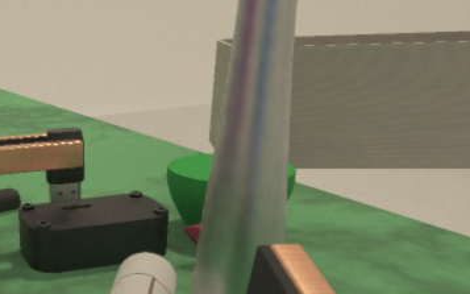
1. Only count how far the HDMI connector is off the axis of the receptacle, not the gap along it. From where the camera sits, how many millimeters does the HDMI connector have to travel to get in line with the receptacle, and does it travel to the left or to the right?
5.0 mm, to the right
